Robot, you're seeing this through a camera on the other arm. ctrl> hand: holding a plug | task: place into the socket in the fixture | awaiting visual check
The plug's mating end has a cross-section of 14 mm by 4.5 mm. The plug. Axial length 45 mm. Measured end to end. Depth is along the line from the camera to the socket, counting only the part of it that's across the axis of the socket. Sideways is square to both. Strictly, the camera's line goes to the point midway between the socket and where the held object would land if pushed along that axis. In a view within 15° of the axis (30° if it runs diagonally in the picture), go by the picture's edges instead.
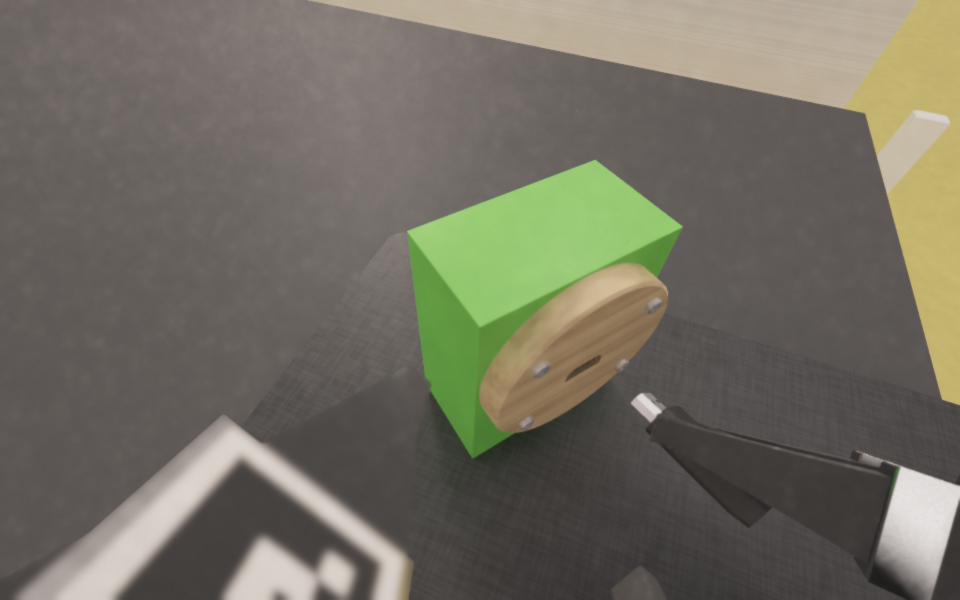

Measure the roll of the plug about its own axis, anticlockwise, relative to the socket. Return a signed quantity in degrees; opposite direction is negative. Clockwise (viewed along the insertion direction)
-44

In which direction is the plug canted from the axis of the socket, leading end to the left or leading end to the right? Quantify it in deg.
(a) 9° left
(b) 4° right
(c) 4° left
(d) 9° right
c

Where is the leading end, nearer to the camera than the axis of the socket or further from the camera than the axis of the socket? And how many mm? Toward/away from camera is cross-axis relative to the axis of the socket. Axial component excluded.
nearer, 2.8 mm

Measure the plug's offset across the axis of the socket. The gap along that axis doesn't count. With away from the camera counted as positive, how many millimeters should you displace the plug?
2.8 mm

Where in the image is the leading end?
(641,397)

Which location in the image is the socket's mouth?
(584,367)

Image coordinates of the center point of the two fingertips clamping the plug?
(663,425)

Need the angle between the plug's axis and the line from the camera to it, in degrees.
80°

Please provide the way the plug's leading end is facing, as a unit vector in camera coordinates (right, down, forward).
[-0.58, -0.62, 0.53]

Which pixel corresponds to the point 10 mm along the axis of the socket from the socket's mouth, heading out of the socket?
(602,387)

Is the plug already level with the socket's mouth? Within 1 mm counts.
no

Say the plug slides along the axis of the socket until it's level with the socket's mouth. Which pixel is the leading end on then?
(599,351)

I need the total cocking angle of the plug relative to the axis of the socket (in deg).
4°
